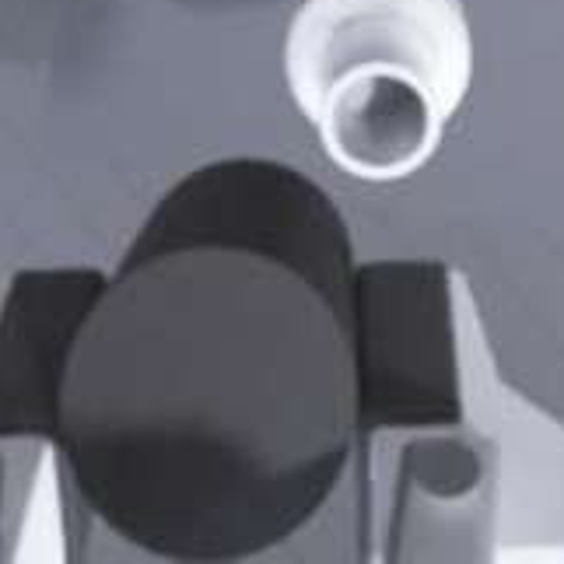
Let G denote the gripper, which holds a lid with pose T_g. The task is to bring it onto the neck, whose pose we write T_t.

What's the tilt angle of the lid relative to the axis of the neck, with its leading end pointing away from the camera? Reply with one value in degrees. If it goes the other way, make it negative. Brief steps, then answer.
If it were straight, the lid would be seen about 30° from end-on
It's seen about 17° from end-on
Its rear end leans 30 - 17 = 13° closer to the camera, so its leading end points farther from the camera
=> 13
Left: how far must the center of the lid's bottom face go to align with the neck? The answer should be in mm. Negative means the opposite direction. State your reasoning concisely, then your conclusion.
Leading end at [244, 272], neck at [380, 121]
Gap along the axis ≈ 34.6 mm
Pushed straight on, it lands at [270, 117]
Its miss has a component of 109.9 px left
Scale that way ≈ 8.24 px/mm
Offset = 109.9 / 8.24 = 13.3 mm
=> -13.3
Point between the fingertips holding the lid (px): [235, 336]
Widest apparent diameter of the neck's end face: 121 px
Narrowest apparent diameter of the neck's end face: 115 px
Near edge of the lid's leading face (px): [252, 157]
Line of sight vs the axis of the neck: 24 degrees
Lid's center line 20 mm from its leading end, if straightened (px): [220, 411]
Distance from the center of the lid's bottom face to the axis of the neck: 13.3 mm
